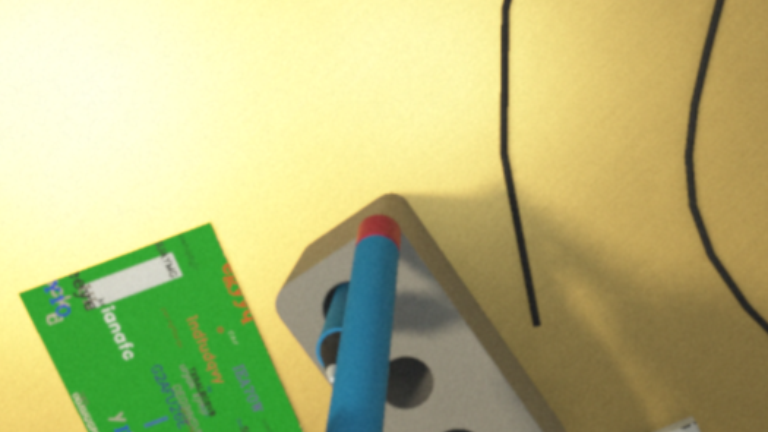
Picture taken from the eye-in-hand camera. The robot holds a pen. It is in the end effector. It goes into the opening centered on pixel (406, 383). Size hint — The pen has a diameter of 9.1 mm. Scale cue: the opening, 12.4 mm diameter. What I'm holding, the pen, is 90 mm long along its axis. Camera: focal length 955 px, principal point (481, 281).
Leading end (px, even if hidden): (379, 230)
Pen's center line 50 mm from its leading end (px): (359, 388)
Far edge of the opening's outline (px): (403, 409)
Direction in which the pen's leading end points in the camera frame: [-0.02, -0.57, 0.82]
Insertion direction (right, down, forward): [-0.06, -0.23, 0.97]
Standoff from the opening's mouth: 5 mm
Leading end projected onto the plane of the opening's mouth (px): (380, 226)
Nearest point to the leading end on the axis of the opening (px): (405, 390)
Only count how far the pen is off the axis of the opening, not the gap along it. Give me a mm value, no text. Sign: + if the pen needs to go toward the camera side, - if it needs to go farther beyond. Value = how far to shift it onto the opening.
-35
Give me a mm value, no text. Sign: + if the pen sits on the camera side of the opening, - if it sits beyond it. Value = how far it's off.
35
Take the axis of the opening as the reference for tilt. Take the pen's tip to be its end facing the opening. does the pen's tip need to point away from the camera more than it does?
yes
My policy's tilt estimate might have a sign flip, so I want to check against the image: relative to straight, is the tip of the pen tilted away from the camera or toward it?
The tip is tilted toward the camera.
